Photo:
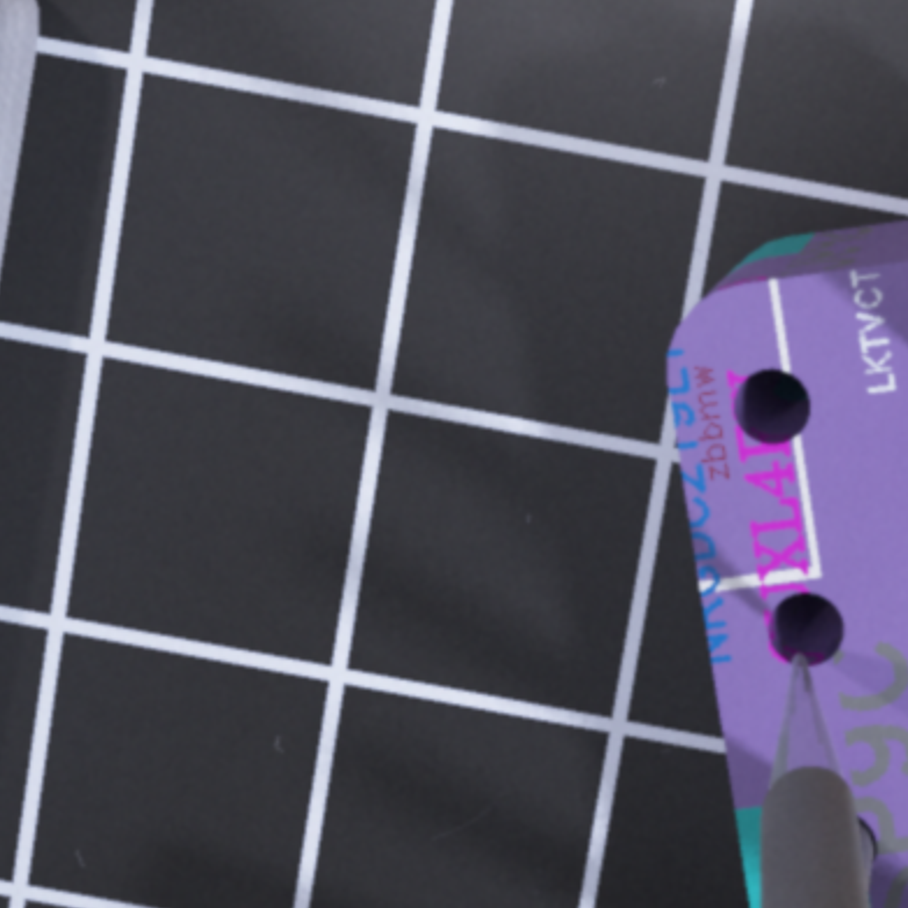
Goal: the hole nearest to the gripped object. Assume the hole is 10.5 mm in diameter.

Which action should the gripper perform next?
Swing the gripped object's back end 7° to the left and 7° away from the viewer, pivoting on its tip. Move the gripped object 1.3 mm toward the viewer. Then slide it straight in.
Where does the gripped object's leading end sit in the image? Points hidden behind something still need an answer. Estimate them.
[799, 660]
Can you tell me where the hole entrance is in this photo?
[806, 629]
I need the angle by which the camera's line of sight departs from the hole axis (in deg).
23
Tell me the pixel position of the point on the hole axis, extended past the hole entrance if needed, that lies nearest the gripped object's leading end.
[799, 650]
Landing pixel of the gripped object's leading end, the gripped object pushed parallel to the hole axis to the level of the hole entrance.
[805, 639]
